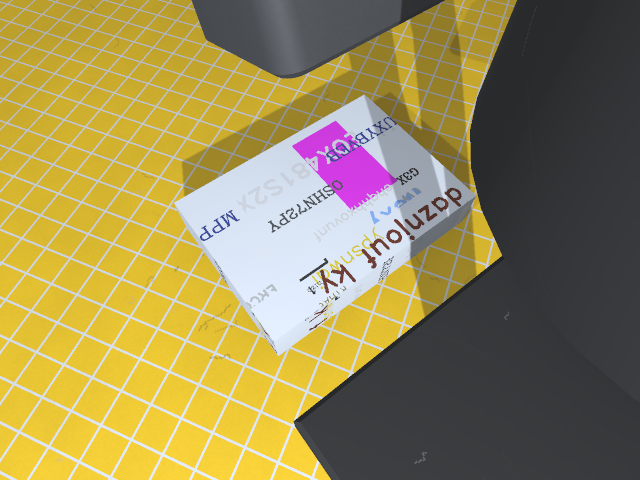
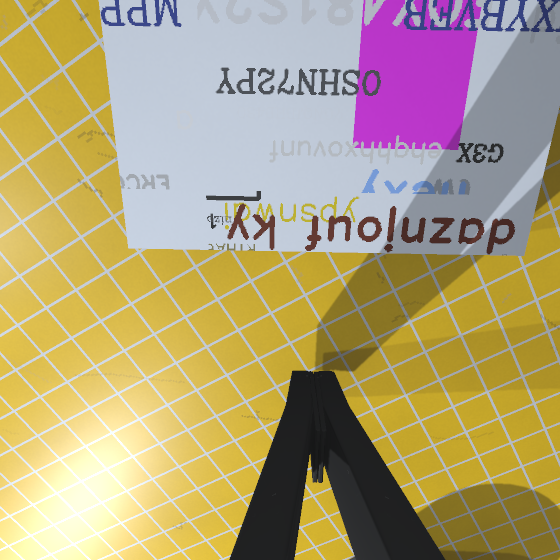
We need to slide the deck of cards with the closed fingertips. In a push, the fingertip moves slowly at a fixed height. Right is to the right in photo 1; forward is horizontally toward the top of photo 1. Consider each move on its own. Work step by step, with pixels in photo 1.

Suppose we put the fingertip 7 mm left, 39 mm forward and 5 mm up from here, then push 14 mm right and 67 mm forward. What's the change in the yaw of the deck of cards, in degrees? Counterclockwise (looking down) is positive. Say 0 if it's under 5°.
Center of mass: [325, 212]
Path: [439, 270] to [451, 134]
Looking along the push, its line passes 48 mm right of the center of mass.
Pushing on the right turns it counterclockwise.
Answer: 28

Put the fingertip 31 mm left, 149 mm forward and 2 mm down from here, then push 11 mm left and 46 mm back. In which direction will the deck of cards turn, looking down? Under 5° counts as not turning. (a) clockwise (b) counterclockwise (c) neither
Center of mass: [325, 212]
Path: [362, 78] to [344, 149]
Looking along the push, its line passes 1 mm left of the center of mass.
The fingertip meets that side 50° from head-on, so it slides along it, and the force ends up left of the center of mass.
That turns it clockwise.
Answer: a

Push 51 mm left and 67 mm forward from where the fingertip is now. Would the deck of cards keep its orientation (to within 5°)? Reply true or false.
Center of mass: [325, 212]
Path: [471, 378] to [323, 212]
The line of the push goes through the center of mass.
That leaves almost no lever to turn it.
Answer: true

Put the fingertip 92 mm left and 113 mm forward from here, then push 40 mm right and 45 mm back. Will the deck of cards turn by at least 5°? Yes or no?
Center of mass: [325, 212]
Path: [236, 129] to [323, 211]
The line of the push goes through the center of mass.
That leaves almost no lever to turn it.
Answer: No

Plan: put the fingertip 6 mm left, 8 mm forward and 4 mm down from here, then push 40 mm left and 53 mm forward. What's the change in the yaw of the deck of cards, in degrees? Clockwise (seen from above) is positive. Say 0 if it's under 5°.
Center of mass: [325, 212]
Path: [449, 357] to [336, 230]
The line of the push goes through the center of mass.
That leaves almost no lever to turn it.
Answer: 0
